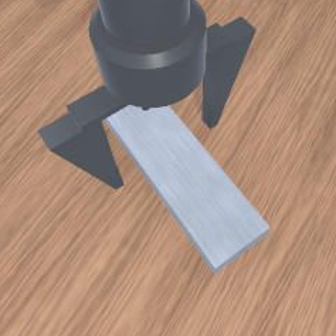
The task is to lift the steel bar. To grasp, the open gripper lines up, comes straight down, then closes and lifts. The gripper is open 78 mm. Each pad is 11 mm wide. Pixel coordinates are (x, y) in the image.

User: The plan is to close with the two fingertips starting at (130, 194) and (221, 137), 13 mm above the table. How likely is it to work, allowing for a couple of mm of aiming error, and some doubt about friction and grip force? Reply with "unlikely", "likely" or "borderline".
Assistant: likely
